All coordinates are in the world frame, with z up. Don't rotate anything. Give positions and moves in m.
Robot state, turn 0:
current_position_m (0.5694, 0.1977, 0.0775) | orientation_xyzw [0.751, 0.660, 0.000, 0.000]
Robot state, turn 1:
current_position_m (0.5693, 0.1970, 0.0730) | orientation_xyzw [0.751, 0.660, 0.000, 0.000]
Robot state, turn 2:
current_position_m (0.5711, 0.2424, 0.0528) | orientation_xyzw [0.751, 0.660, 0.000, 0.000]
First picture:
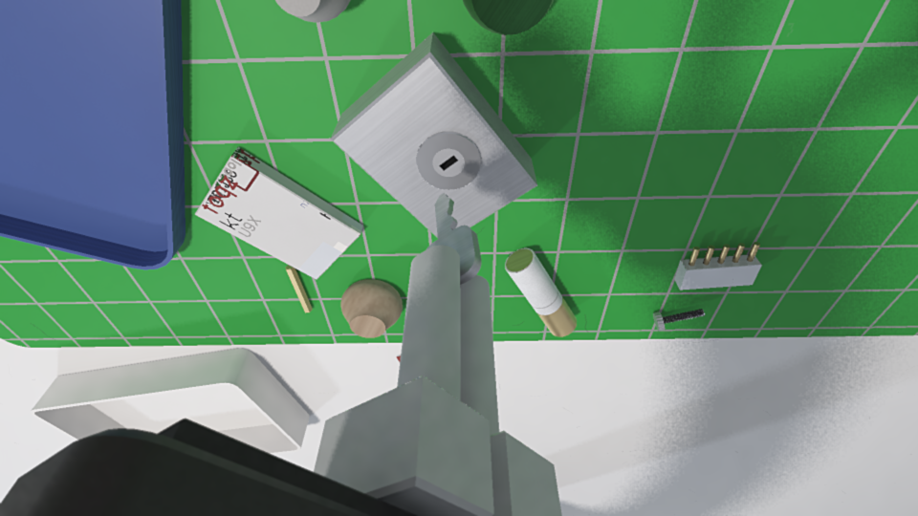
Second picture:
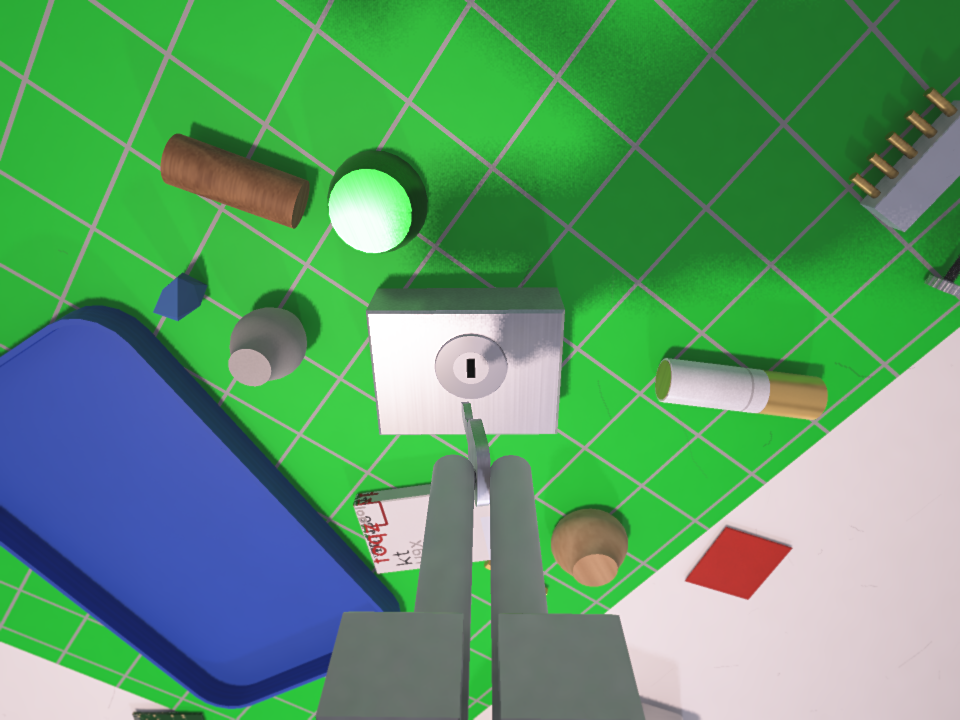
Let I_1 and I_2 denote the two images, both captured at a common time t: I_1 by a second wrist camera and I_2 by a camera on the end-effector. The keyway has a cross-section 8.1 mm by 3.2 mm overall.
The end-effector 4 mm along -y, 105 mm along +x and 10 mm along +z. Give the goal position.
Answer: (0.6761, 0.2384, 0.0628)

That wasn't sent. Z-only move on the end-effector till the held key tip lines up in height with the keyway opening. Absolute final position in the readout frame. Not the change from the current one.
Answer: (0.5711, 0.2424, 0.0274)

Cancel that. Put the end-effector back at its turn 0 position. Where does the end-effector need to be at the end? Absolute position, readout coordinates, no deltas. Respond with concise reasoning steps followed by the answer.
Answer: Now at (0.5711, 0.2424, 0.0528)
Move by (-0.0017, -0.0447, 0.0247)
x: 0.5711 - 0.0017 = 0.5694
y: 0.2424 - 0.0447 = 0.1977
z: 0.0528 + 0.0247 = 0.0775
So: (0.5694, 0.1977, 0.0775)
